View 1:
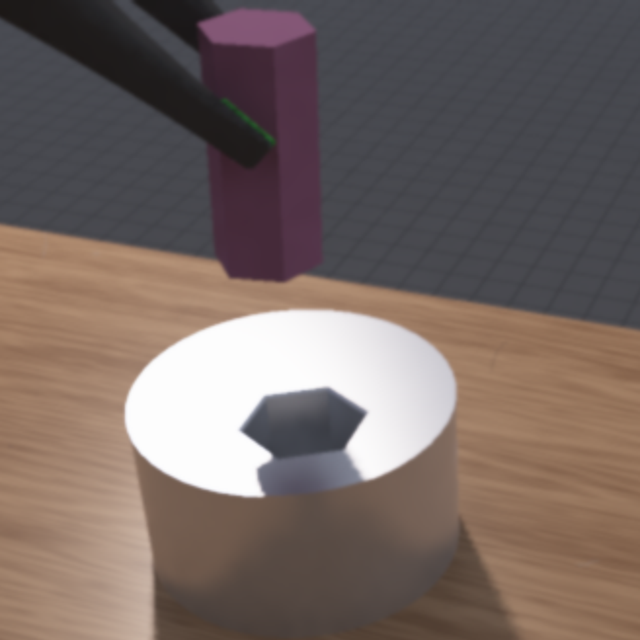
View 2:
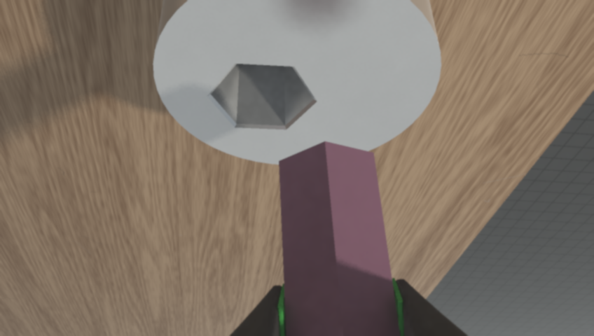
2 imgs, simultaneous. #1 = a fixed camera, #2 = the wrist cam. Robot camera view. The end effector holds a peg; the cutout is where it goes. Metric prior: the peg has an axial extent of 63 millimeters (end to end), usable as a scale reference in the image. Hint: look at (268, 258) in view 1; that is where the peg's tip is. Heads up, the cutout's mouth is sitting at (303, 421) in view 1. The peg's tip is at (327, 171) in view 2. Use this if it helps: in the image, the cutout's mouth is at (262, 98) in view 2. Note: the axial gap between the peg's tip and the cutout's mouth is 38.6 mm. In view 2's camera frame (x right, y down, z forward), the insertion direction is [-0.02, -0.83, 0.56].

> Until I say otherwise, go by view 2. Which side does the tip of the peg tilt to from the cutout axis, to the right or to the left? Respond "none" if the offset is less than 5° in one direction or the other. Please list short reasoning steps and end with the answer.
Tip at (327, 171)
30 mm back along its center line: (336, 270)
If it were straight, that would be at (332, 268)
The difference has a component of 4.1 px to the right
At about 3.91 px/mm, that's 4.1 / 3.91 = 1.0 mm
Its tail end leans asin(1.0 / 30) = 2° that way, so its tip points to the left
So: none
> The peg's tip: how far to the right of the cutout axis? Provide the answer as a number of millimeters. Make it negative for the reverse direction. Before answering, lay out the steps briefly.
Tip at (327, 171), cutout at (262, 98)
Gap along the axis ≈ 38.6 mm
Pushed straight in, it lands at (321, 71)
Its miss has a component of 59.4 px to the right
Scale that way ≈ 3.05 px/mm
Offset = 59.4 / 3.05 = 19.5 mm
So: 19.5
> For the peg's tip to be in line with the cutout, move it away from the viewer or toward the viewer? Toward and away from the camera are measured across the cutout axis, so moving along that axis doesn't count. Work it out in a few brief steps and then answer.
View 2: tip at (327, 171), cutout at (262, 98)
View 1: tip at (268, 258), cutout at (303, 421)
Let g be the gap along the axis, d the offset away from view 2's camera, and s the offset to the right in view 2
s ≈ 19.5 mm
In view 2 it looks 19.8 mm out along the axis: 0.75 g + 0.66 d - 0.04 s = 19.8
In view 1 it looks -5.1 mm across the axis (right is positive): 0.94 d + 0.35 s = -5.1
Solving: g = 38.6 mm, d = -12.7 mm
So: away
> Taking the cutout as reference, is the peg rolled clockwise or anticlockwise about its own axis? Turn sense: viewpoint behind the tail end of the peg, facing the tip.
clockwise
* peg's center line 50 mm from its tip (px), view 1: (259, 79)
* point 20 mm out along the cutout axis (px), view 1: (297, 359)
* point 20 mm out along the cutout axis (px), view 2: (261, 146)
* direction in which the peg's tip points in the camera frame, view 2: [-0.05, -0.85, 0.53]
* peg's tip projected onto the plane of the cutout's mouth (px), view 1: (281, 378)
